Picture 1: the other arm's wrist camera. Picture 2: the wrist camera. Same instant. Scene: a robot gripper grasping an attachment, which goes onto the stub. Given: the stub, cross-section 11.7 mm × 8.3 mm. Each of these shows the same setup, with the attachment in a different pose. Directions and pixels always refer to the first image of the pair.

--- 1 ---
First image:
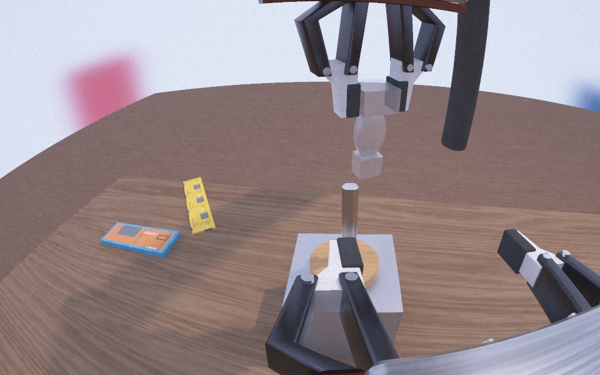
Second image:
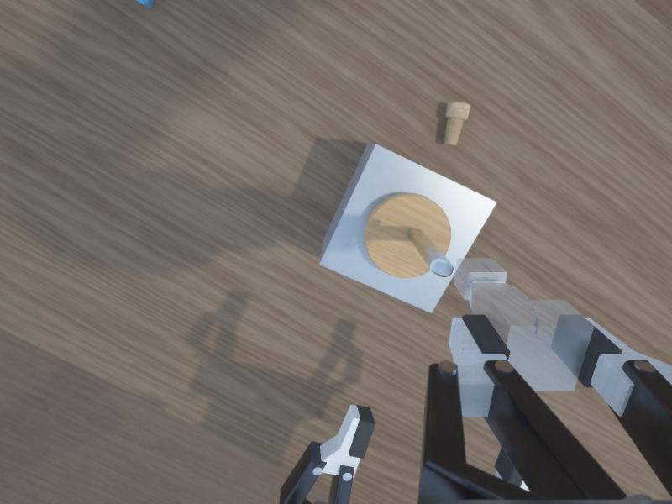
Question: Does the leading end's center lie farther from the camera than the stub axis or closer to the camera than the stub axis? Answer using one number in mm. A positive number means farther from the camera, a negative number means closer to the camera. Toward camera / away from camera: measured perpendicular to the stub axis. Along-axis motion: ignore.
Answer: 6.7

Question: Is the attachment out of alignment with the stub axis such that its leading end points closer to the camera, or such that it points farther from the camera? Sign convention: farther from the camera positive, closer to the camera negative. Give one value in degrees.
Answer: 4.7

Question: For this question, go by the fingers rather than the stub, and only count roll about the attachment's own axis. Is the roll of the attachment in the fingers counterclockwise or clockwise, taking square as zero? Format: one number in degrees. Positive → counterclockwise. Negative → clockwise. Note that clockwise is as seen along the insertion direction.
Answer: 0.0

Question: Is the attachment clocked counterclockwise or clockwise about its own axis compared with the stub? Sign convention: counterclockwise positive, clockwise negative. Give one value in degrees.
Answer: 24.5

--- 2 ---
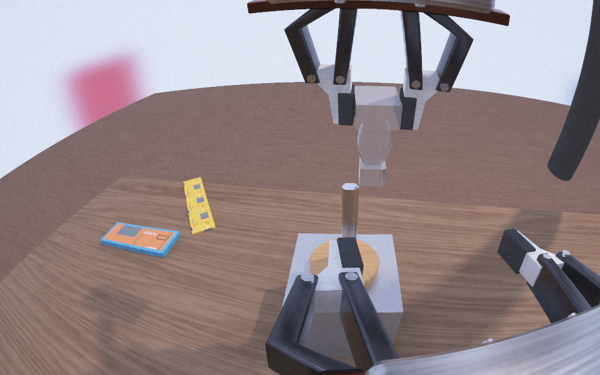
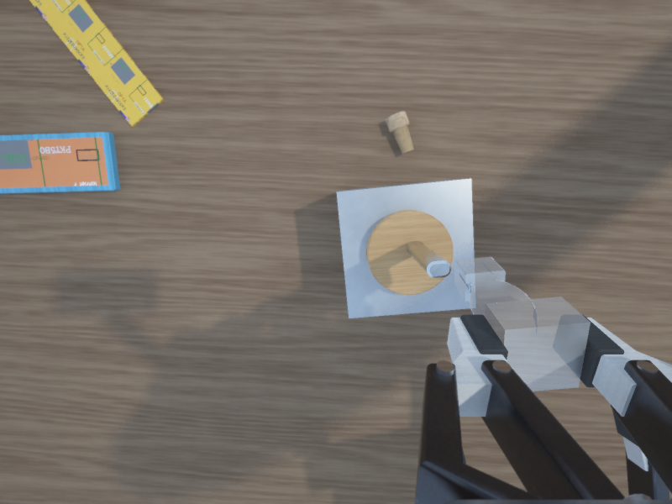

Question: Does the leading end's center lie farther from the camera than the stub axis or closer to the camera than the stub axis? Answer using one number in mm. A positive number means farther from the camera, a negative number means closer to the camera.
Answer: 0.0

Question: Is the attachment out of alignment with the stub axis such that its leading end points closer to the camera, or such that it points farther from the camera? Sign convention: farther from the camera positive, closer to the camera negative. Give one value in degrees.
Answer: 12.6

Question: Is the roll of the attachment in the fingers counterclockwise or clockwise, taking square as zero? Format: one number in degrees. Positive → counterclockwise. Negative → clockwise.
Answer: 6.3

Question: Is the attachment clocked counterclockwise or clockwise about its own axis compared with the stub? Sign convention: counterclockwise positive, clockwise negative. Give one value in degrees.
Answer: 0.4

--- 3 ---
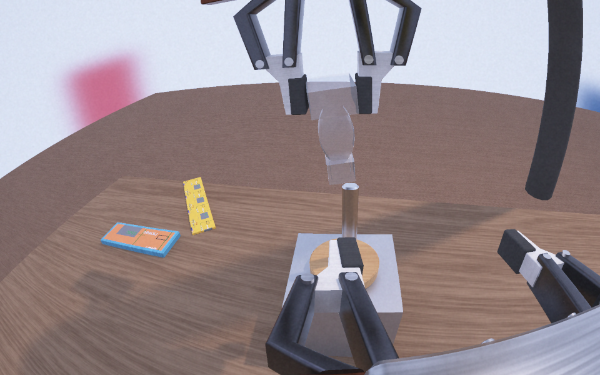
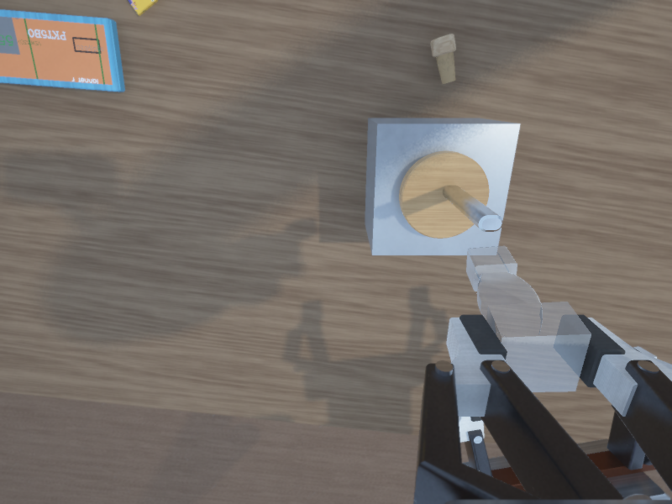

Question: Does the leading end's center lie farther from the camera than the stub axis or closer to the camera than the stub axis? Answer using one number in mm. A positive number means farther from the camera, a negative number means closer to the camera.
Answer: -12.4

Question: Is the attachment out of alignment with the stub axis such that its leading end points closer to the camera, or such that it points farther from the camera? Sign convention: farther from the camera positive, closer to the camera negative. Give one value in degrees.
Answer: 7.8

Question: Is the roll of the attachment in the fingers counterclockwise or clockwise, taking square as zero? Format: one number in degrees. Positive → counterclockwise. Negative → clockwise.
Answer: 7.4

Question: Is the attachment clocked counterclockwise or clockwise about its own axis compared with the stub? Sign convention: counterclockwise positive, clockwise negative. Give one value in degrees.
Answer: 7.1
